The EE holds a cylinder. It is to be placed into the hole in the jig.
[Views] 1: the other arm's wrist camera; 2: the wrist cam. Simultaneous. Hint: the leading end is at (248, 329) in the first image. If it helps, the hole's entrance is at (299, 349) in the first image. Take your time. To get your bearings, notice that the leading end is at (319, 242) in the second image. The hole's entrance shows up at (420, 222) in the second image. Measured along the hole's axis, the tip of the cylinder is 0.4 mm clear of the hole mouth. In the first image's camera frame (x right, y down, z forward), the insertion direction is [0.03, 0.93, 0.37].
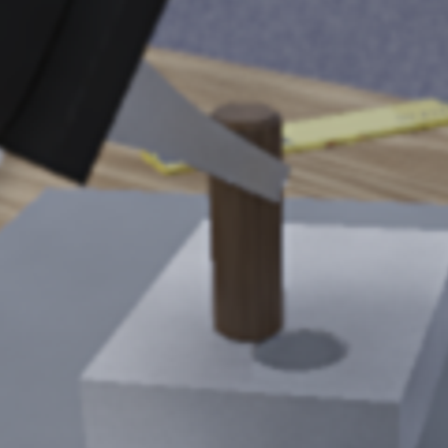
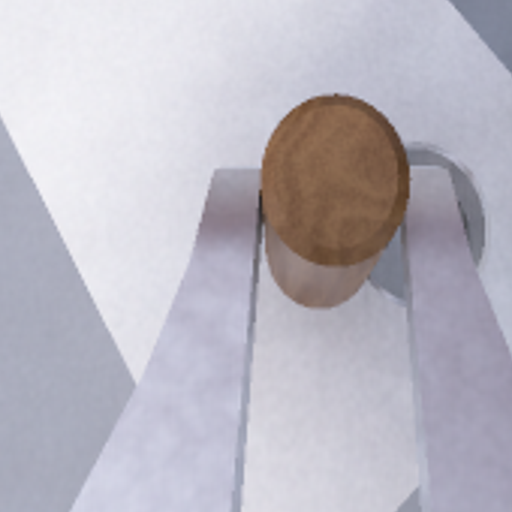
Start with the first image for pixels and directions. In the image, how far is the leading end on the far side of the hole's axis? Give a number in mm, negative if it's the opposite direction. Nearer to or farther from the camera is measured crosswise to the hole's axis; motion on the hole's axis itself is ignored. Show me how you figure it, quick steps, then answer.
Leading end at (248, 329), hole at (299, 349)
Gap along the axis ≈ 0.4 mm
Pushed straight in, it lands at (248, 332)
Its miss has a component of 20.1 px away from the camera
Scale that way ≈ 2.66 px/mm
Offset = 20.1 / 2.66 = 7.6 mm
Final answer: 7.6

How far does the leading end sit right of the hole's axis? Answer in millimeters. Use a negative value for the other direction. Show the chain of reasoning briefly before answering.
Leading end at (248, 329), hole at (299, 349)
Gap along the axis ≈ 0.4 mm
Pushed straight in, it lands at (248, 332)
Its miss has a component of 50.2 px left
Scale that way ≈ 6.36 px/mm
Offset = 50.2 / 6.36 = 7.9 mm
Final answer: -7.9

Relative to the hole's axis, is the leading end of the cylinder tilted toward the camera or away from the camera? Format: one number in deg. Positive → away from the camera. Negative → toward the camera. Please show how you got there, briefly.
If it were straight, the cylinder would be seen about 66° from end-on
It's seen about 64° from end-on
Its upper end leans 66 - 64 = 2° toward the camera, so its leading end points away from the camera
Final answer: 2
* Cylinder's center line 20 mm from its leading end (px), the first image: (246, 213)
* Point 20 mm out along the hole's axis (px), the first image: (295, 229)
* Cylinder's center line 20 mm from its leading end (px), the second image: (327, 210)
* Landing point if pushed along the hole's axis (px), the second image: (319, 242)

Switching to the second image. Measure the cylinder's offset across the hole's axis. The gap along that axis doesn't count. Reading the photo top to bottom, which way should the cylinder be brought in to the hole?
Toward the top
